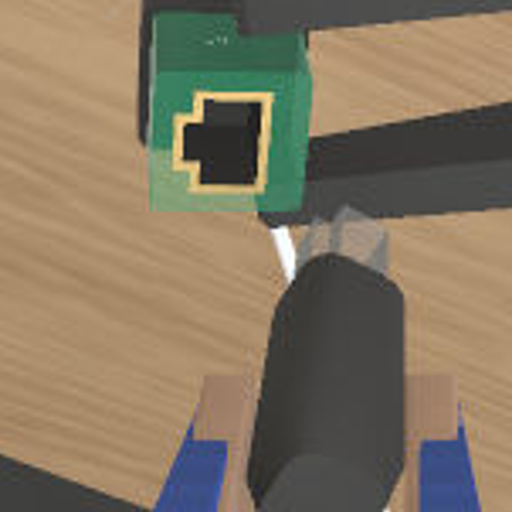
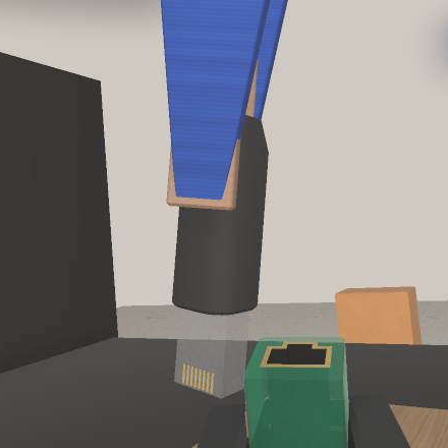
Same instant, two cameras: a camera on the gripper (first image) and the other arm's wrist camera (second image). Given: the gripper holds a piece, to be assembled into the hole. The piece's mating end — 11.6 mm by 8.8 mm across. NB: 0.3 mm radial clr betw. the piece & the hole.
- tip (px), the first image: [343, 249]
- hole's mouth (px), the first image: [230, 143]
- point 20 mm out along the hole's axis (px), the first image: [241, 237]
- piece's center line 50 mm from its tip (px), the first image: [322, 502]
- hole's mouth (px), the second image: [297, 356]
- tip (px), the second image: [208, 385]
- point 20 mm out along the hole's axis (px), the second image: [290, 266]
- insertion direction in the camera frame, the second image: [0.08, 0.99, 0.13]
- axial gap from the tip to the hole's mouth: 0.17 cm
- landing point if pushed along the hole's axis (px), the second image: [209, 394]
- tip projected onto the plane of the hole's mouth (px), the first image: [342, 242]
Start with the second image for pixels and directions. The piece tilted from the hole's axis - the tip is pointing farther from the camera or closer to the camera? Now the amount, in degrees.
closer, 9°
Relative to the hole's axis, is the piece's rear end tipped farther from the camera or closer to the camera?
farther
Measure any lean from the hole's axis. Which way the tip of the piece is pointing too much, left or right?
It points too much to the left.
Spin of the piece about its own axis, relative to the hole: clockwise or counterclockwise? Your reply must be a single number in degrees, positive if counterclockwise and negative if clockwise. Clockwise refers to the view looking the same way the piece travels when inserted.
-25
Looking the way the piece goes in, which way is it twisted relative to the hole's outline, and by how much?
Clockwise, 25°
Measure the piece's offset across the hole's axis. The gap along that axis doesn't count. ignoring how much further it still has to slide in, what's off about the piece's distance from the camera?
it's too close
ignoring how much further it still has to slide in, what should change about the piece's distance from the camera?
make it farther
